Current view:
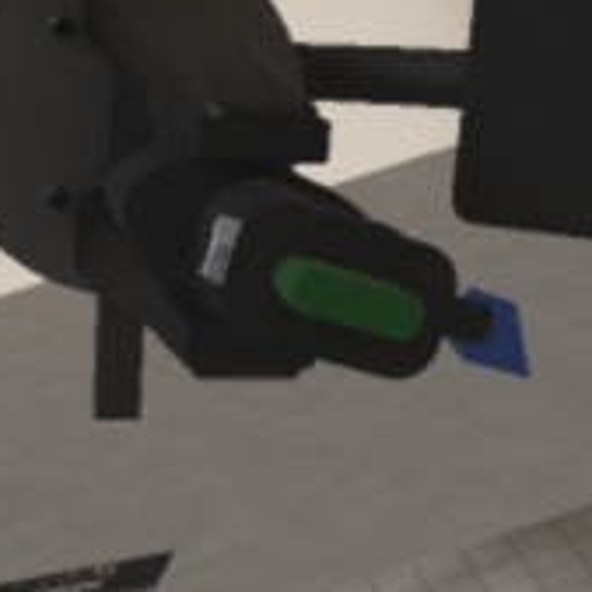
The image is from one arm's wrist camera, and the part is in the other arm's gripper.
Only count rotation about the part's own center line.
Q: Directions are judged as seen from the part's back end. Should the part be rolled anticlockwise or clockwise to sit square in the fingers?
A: clockwise

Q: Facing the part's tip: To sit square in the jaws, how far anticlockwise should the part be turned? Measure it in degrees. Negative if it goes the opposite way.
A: 15

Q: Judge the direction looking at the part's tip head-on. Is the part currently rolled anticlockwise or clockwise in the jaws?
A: clockwise
